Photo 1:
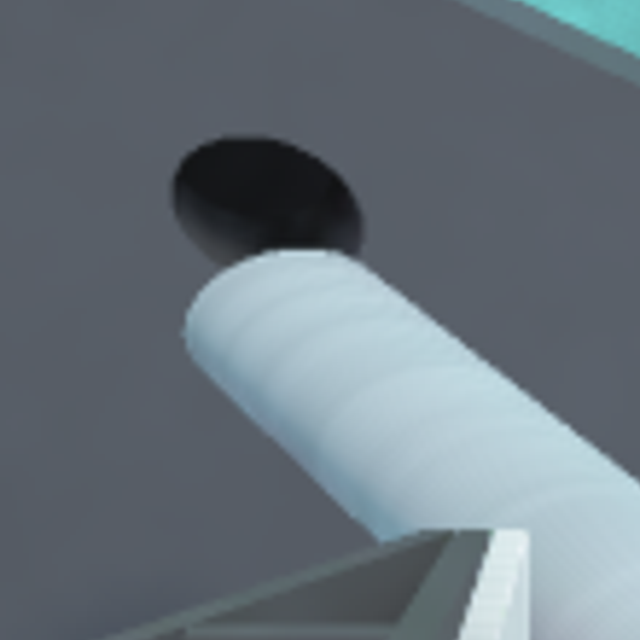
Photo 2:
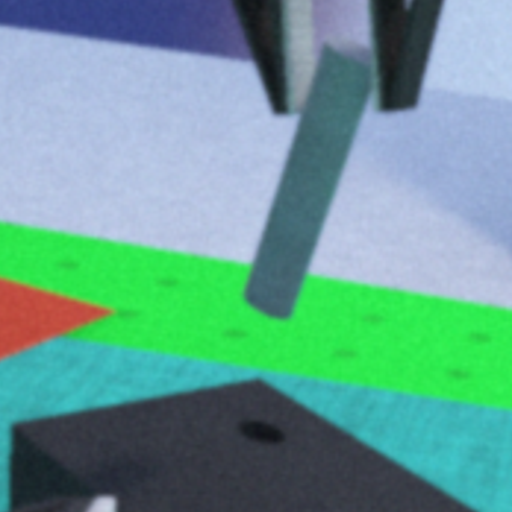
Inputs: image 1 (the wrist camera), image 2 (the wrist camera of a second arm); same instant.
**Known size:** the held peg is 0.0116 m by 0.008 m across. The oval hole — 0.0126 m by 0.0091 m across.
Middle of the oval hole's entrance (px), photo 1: [268, 212]
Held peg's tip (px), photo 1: [286, 320]
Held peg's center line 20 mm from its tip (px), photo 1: [434, 448]
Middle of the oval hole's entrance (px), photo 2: [261, 432]
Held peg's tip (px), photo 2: [267, 304]
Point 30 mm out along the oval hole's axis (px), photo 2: [272, 297]
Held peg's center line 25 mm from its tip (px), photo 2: [301, 202]
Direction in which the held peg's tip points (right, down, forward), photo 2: [-0.29, 0.77, 0.57]
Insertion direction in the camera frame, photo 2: [-0.09, 0.92, 0.38]
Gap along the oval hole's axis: 28 mm
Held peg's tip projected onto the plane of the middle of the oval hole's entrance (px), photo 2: [256, 431]
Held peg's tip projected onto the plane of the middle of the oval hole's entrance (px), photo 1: [254, 218]

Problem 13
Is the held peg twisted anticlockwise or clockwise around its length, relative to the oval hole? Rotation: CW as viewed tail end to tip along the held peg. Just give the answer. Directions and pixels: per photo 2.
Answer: Anticlockwise

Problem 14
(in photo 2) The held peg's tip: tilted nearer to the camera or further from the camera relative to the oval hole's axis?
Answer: Further

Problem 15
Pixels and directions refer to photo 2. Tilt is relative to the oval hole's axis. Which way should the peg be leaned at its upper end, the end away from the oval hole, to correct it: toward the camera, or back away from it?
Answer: Back away from it

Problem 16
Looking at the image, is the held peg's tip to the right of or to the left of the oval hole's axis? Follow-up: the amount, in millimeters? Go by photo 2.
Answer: 1 mm left

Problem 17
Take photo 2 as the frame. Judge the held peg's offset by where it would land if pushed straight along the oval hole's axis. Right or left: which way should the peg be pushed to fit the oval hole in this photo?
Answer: It should be pushed to the right.

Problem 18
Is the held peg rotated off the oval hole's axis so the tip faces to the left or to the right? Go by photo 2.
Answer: Left

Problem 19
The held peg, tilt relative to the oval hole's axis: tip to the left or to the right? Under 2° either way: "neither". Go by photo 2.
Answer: Left
